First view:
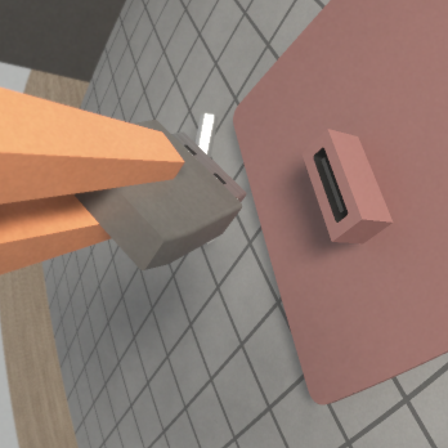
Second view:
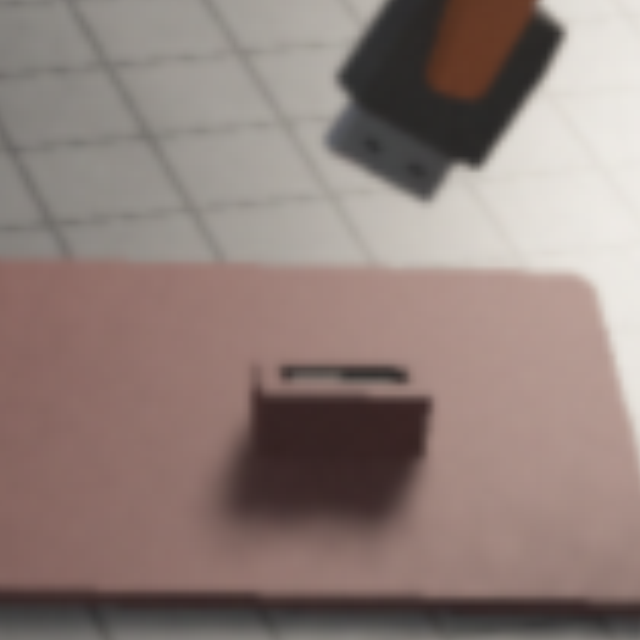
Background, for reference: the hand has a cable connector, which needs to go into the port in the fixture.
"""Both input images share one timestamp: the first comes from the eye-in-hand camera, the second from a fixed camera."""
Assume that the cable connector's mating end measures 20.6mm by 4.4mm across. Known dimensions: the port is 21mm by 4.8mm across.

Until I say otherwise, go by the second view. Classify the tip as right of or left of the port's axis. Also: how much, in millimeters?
Right, 1 mm

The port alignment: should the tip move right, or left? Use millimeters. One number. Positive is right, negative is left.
-1

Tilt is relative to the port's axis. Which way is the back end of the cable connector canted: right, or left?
It's canted right.

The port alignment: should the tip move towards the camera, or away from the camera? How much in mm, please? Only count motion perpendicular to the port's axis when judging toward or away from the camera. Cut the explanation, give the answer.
Away, 1 mm

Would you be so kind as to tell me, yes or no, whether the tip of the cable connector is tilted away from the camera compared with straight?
No

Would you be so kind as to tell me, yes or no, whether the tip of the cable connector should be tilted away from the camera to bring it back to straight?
Yes

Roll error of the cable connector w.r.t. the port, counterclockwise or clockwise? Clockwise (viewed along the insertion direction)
Counterclockwise

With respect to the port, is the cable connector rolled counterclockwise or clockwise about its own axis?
Counterclockwise
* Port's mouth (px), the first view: (329, 184)
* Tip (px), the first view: (209, 168)
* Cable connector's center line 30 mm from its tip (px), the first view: (117, 200)
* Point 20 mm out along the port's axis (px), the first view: (268, 173)
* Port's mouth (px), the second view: (344, 374)
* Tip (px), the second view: (375, 173)
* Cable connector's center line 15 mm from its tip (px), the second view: (431, 89)
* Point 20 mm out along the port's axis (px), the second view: (358, 263)
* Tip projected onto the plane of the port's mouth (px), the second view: (348, 376)
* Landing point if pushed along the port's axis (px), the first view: (328, 187)
